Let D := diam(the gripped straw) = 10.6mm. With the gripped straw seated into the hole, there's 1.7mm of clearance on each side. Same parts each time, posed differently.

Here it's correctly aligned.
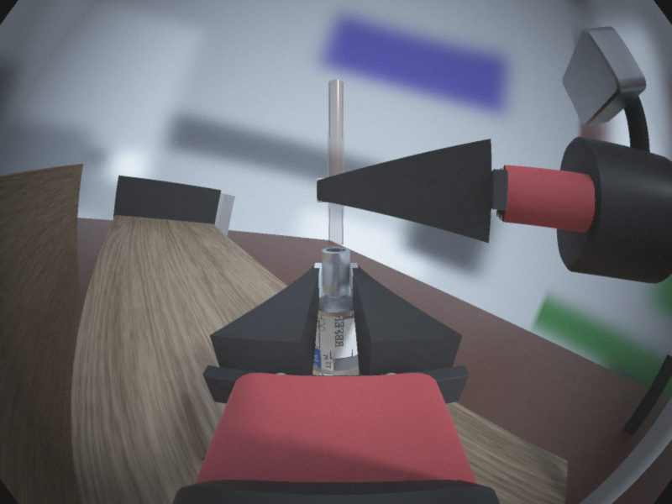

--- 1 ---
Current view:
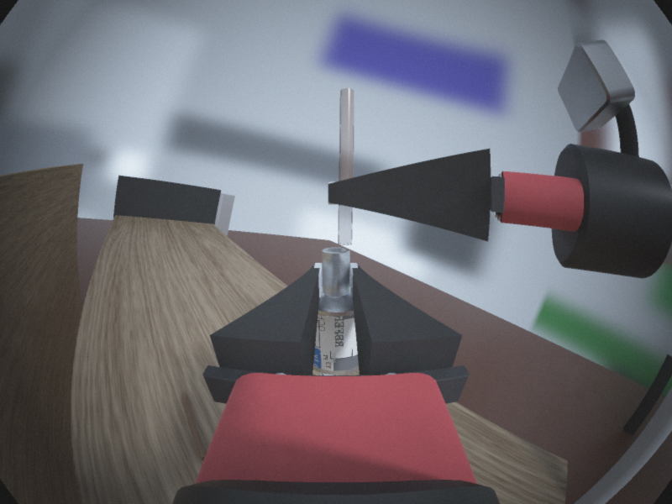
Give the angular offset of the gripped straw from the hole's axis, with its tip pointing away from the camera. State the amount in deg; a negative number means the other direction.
0
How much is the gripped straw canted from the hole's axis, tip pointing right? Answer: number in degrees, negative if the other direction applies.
-1
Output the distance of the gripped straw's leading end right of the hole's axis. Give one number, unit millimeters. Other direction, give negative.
6.4

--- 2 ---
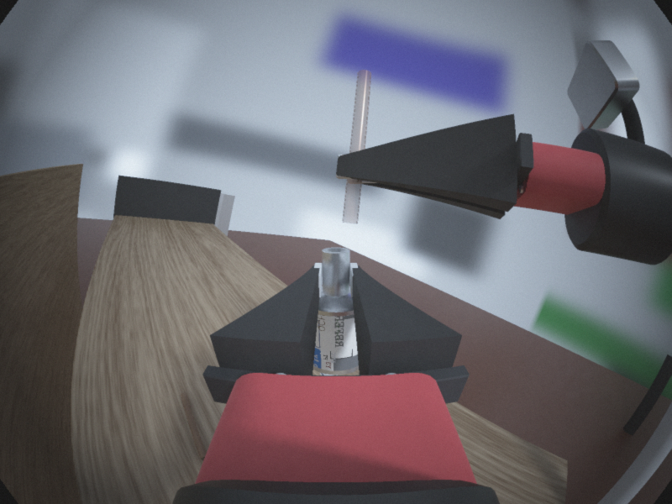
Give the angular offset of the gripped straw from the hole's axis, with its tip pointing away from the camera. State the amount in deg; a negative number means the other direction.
-6
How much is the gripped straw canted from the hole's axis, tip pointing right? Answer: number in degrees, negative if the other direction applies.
-6
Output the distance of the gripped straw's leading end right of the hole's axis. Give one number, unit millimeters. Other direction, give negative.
9.4

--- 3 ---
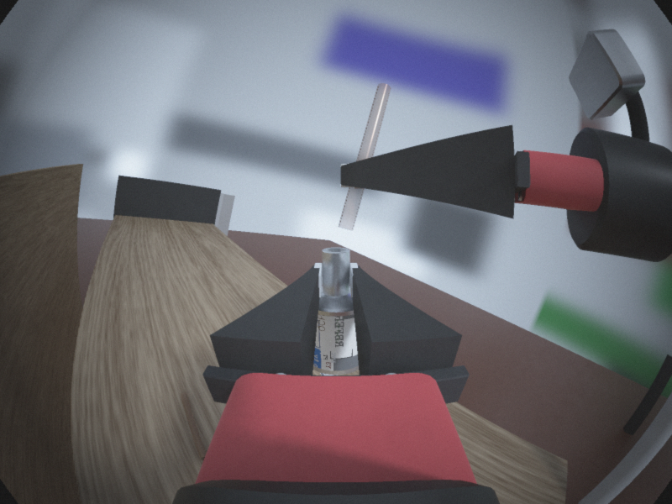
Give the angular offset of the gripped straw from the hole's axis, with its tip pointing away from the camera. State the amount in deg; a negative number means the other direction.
-8
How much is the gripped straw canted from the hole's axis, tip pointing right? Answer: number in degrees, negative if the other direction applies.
-15
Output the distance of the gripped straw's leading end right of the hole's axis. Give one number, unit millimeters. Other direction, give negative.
6.5

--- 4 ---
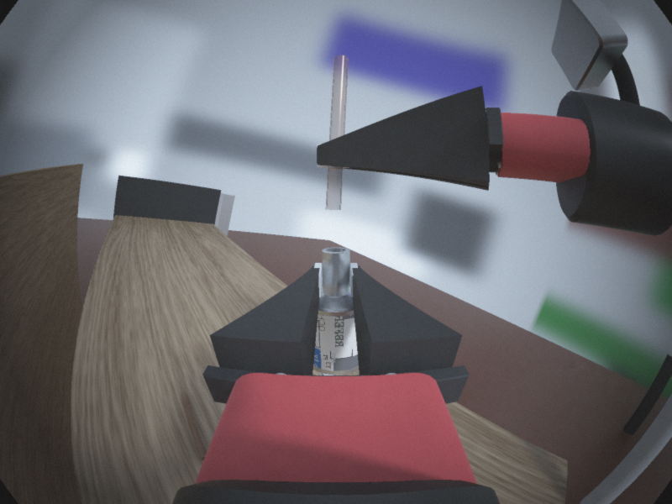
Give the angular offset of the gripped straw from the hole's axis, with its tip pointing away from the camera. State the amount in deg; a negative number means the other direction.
-1
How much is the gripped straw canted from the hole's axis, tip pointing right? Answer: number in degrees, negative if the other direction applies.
-3
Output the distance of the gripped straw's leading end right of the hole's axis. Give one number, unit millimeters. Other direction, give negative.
-1.9

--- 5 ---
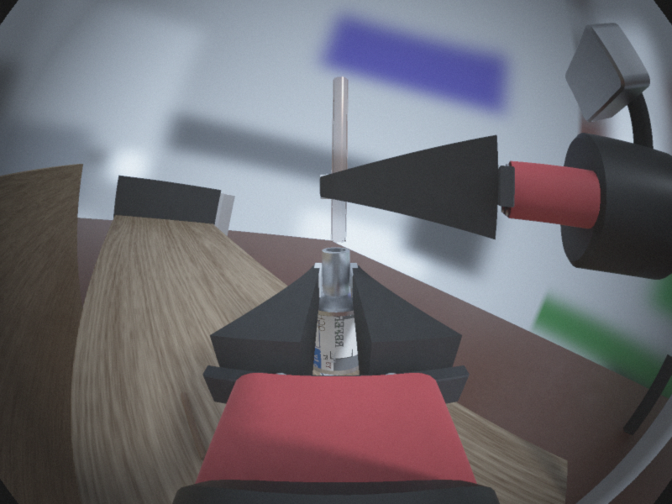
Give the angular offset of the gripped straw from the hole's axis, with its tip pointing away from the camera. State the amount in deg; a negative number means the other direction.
-1
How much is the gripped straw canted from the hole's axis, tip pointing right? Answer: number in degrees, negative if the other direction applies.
-1
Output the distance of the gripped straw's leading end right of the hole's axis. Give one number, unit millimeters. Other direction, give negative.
1.7

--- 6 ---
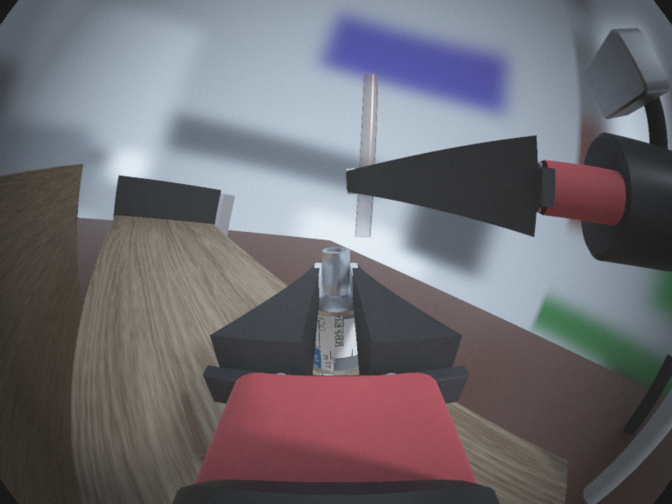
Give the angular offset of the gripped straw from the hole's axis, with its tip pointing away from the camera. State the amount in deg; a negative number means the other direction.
-5
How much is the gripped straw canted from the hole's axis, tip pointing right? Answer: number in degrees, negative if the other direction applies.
-3
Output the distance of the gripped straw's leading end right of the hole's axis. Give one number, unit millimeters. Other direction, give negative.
17.9

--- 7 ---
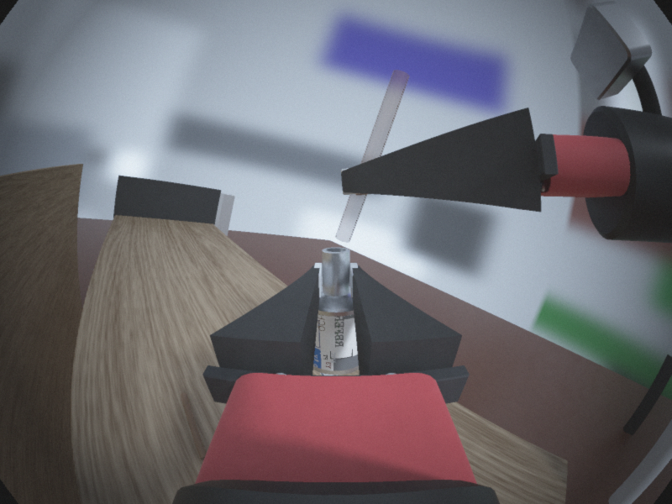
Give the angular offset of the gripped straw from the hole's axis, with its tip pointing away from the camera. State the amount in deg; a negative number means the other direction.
12
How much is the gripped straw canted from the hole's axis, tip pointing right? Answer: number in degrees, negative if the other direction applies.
-18
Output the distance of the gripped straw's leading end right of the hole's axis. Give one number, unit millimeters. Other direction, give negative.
4.6
